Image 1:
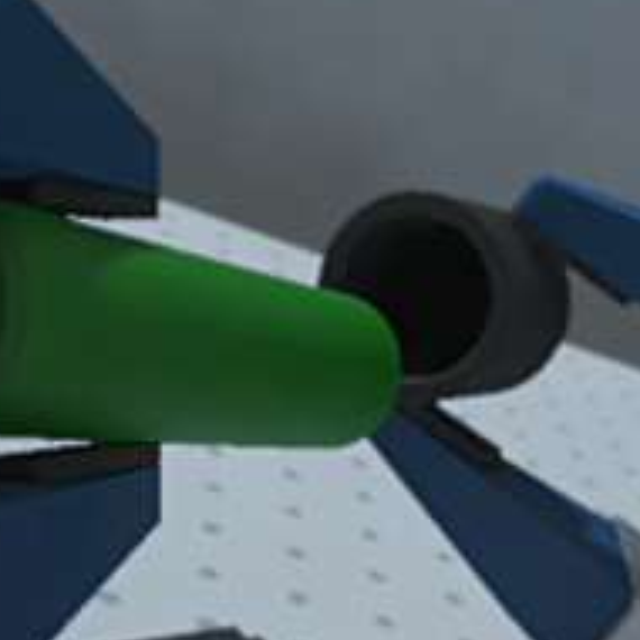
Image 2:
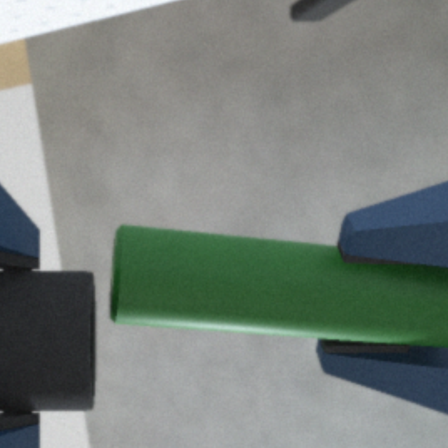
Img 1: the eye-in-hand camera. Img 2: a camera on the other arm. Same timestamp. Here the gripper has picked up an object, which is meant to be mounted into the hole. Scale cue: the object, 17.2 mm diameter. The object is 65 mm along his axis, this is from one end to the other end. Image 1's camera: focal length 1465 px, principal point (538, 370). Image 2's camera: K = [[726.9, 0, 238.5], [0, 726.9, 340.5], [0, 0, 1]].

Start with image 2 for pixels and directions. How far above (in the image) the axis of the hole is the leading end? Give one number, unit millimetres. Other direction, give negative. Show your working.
Leading end at (112, 273), hole at (93, 341)
Gap along the axis ≈ 3.2 mm
Pushed straight in, it lands at (93, 273)
Its miss has a component of 67.5 px toward the top of the picture
Scale that way ≈ 5.85 px/mm
Offset = 67.5 / 5.85 = 11.5 mm
=> 11.5
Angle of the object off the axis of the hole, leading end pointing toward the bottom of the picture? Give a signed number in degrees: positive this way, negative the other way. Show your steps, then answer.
Leading end at (112, 273)
50 mm back along its center line: (383, 296)
If it were straight, that would be at (390, 277)
The difference has a component of 18.9 px toward the bottom of the picture
At about 5.42 px/mm, that's 18.9 / 5.42 = 3.5 mm
Its rear end leans asin(3.5 / 50) = 4° that way, so its leading end points toward the top of the picture
=> -4
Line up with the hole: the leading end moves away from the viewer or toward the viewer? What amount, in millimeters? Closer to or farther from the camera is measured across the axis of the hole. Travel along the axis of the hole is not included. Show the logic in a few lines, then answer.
Image 2: leading end at (112, 273), hole at (93, 341)
Image 1: leading end at (331, 372), hole at (412, 296)
Let g be the gap along the axis, d the offset away from image 2's camera, and s the offset downward in image 2
s ≈ -11.5 mm
In image 2 it looks 3.2 mm out along the axis: 1.0 g + 0.05 d = 3.2
In image 1 it looks 8.3 mm out along the axis: 0.37 g + 0.79 d - 0.5 s = 8.3
Solving: g = 3.1 mm, d = 1.8 mm
=> 1.8 mm toward
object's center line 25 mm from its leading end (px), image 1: (216, 354)
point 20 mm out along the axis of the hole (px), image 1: (335, 292)
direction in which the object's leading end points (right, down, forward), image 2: [-0.98, -0.07, -0.21]
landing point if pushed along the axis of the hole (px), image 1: (343, 371)
